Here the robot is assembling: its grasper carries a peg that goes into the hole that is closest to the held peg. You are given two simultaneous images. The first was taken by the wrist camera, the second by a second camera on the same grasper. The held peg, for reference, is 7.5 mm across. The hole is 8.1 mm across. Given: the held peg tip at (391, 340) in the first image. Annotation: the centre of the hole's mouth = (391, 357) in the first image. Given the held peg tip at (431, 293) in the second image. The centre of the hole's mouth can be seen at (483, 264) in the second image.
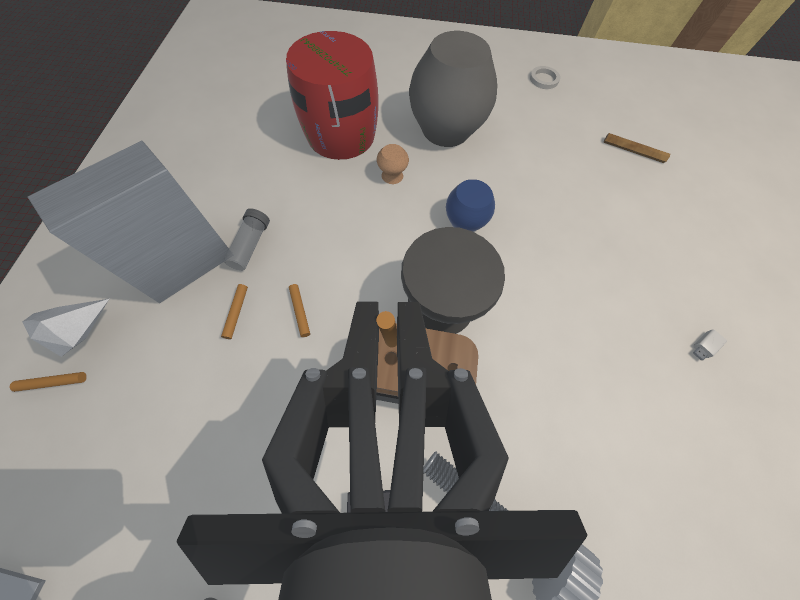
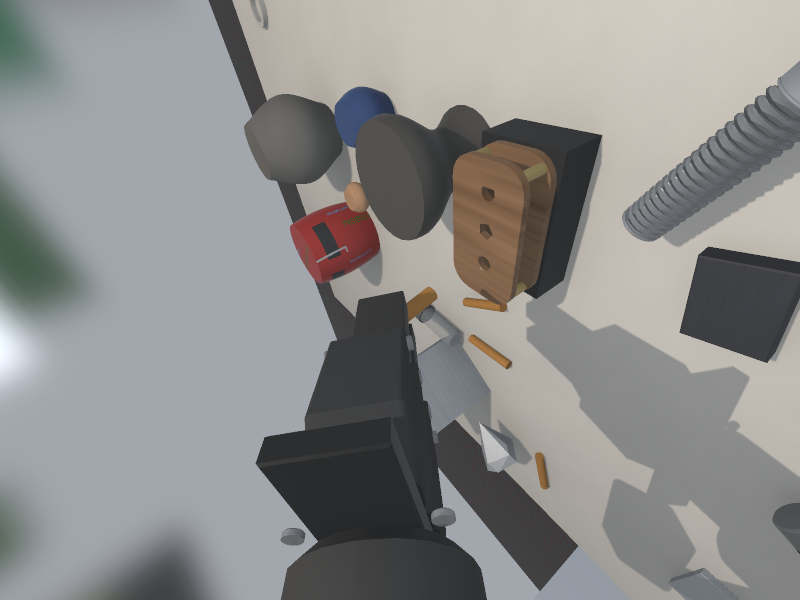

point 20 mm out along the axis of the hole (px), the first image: (391, 349)
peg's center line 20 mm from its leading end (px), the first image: (389, 332)
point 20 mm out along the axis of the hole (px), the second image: (454, 281)
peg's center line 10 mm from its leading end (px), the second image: (417, 304)
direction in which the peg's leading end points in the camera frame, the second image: [0.73, -0.55, 0.40]
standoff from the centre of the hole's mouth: 33.9 mm
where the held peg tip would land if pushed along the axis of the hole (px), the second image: (482, 263)
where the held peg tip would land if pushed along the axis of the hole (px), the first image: (391, 356)

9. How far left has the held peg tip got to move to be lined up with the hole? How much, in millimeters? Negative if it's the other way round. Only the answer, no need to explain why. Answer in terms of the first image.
0.0

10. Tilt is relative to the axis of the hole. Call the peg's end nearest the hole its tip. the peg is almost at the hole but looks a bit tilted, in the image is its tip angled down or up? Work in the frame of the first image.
its tip is angled up.
